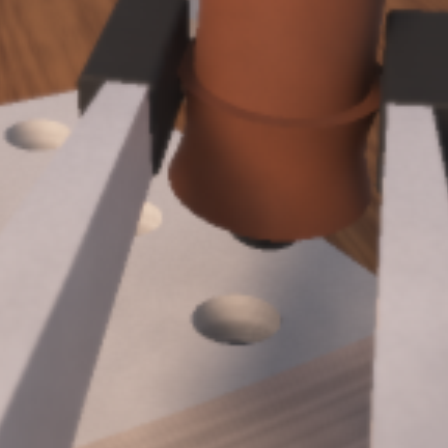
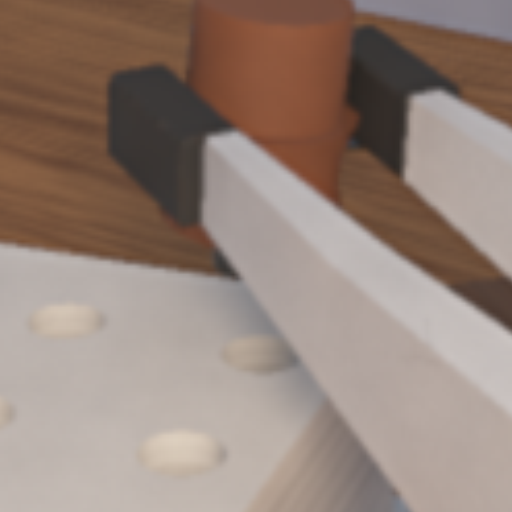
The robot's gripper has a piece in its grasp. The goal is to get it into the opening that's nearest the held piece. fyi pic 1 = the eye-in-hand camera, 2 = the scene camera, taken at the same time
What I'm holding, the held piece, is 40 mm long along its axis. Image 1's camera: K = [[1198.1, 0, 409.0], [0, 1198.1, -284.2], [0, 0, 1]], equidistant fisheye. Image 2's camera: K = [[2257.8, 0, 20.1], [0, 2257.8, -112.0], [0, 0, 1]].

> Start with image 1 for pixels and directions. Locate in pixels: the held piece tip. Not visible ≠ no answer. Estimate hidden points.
(264, 228)
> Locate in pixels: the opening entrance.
(236, 319)
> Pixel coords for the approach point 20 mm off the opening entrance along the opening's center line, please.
(236, 185)
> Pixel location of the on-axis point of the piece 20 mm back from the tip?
(280, 98)
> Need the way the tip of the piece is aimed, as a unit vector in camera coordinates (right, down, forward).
[-0.14, 0.97, 0.20]
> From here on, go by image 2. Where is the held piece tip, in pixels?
(246, 266)
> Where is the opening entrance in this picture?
(262, 354)
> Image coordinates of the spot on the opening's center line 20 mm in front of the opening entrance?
(259, 216)
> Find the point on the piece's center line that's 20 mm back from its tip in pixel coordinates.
(260, 133)
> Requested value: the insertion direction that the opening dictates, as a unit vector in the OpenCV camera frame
[0.05, 0.97, 0.25]
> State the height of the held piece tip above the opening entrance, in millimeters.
8.8
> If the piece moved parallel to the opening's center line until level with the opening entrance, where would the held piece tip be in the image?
(248, 325)
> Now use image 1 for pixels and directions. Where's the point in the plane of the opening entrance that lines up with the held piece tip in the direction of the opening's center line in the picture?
(264, 283)
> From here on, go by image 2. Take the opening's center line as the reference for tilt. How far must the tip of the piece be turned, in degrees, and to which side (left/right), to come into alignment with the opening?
7 degrees, right
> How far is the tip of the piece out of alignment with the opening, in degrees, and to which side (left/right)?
7 degrees, left
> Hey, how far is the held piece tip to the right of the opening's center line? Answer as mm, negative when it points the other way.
-1.8
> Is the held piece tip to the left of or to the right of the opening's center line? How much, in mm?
1.8 mm left
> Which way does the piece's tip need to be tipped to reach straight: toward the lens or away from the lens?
Toward the lens, by 2°.
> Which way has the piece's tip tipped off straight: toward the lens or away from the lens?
Away from the lens, by 2°.
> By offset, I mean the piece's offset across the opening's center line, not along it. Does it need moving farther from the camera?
No.
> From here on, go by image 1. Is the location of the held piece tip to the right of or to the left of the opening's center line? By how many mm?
3.6 mm right
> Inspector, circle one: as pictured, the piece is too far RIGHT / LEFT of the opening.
Right
